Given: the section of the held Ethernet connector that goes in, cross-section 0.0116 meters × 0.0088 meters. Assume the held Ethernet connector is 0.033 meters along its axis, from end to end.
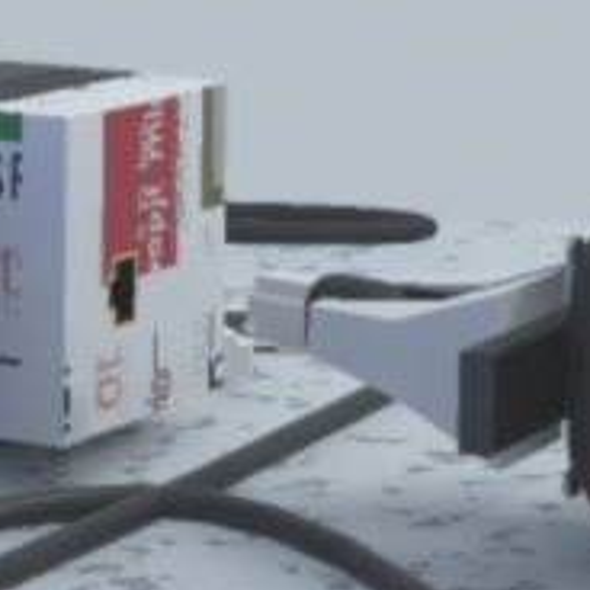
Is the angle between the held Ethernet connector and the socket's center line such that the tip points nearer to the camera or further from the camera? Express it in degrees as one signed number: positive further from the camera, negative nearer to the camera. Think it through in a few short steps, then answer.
If it were straight, the held Ethernet connector would be seen about 61° from end-on
It's seen about 46° from end-on
Its back end leans 61 - 46 = 15° nearer to the camera, so its tip points further from the camera
Final answer: 15

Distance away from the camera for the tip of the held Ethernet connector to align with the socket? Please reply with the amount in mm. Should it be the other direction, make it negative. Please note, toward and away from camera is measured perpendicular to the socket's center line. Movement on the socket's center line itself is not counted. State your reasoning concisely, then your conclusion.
Tip at [267, 304], socket at [125, 290]
Gap along the axis ≈ 30.3 mm
Pushed straight in, it lands at [122, 287]
Its miss has a component of 3.1 px nearer to the camera
Scale that way ≈ 2.85 px/mm
Offset = 3.1 / 2.85 = 1.1 mm
Final answer: 1.1

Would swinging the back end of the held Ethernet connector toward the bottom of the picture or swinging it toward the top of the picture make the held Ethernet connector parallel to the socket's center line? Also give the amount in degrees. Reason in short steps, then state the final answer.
Tip at [267, 304]
10 mm back along its center line: [307, 311]
If it were straight, that would be at [317, 309]
The difference has a component of 3.1 px toward the bottom of the picture
At about 5.75 px/mm, that's 3.1 / 5.75 = 0.5 mm
Its back end leans asin(0.5 / 10) = 3° that way, so its tip points toward the top of the picture
Final answer: 3 degrees up
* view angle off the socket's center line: 59 degrees
